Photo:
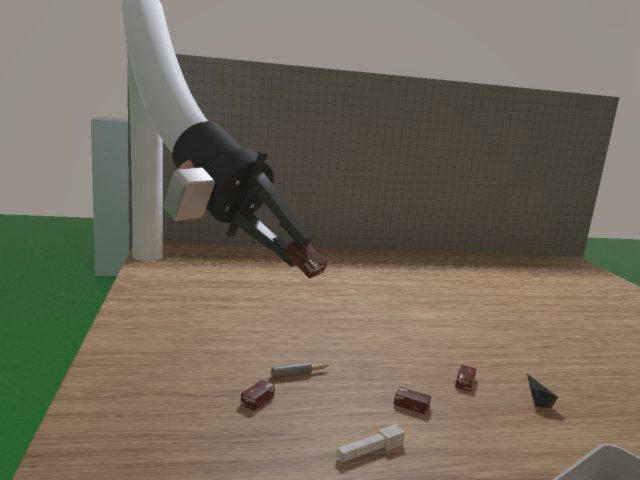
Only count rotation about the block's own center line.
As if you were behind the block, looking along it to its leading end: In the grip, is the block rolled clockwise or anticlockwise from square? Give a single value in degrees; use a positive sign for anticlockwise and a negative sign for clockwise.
-12
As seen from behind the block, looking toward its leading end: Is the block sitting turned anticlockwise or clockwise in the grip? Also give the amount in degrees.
Clockwise, 12°
